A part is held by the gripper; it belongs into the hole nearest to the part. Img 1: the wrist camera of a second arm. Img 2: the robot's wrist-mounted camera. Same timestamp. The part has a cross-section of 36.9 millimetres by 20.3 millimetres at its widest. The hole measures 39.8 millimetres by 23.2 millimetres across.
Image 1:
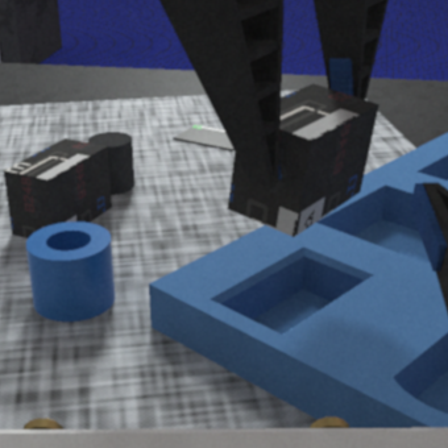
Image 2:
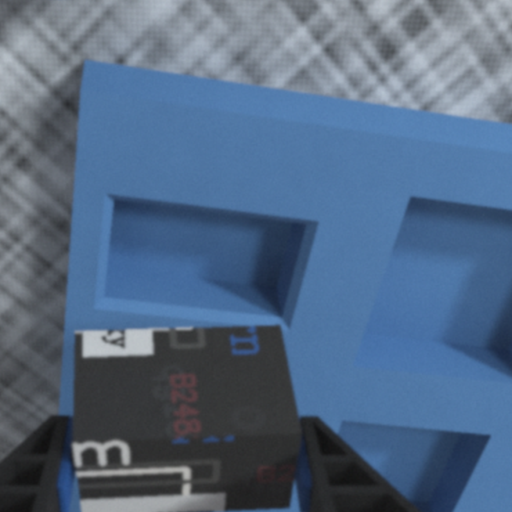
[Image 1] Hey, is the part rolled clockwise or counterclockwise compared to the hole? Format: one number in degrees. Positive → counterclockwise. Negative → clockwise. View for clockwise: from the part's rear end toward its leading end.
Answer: 8
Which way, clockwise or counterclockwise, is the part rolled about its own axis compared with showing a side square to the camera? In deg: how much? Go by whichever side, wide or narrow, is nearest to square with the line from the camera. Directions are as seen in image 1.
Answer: Clockwise, 26°
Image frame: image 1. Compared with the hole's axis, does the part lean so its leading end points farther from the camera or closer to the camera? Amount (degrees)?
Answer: Farther, 2°
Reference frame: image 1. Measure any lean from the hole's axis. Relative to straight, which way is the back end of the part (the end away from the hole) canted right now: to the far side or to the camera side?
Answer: Camera side
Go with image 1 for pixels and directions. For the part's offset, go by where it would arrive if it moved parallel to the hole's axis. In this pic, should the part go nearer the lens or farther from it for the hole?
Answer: Farther
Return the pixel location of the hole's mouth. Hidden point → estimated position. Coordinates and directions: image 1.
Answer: (293, 286)
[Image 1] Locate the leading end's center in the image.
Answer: (296, 200)
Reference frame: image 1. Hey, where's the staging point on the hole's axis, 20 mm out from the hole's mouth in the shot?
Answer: (296, 226)
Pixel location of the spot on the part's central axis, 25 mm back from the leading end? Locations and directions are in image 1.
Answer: (311, 113)
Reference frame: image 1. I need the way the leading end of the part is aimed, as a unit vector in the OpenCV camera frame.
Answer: [-0.11, 0.87, 0.48]
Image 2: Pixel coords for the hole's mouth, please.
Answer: (203, 266)
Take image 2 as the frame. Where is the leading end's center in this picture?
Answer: (178, 368)
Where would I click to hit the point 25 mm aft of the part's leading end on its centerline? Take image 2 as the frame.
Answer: (187, 471)
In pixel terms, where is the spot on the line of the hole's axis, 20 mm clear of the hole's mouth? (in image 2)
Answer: (207, 320)
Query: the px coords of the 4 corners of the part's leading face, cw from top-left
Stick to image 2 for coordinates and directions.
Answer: (74, 331), (280, 324), (271, 402), (83, 409)
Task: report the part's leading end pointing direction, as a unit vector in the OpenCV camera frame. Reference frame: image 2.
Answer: [-0.08, -0.77, 0.64]
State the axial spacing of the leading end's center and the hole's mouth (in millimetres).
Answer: 31.2 mm
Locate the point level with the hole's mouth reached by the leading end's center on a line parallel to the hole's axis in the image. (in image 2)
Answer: (174, 279)
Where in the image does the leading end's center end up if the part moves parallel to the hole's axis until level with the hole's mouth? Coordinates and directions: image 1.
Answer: (292, 298)
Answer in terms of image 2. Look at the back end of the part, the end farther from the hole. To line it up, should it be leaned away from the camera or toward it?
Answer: Toward it
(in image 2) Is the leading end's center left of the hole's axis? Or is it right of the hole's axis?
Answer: Left
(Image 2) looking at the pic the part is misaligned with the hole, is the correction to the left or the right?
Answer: to the right
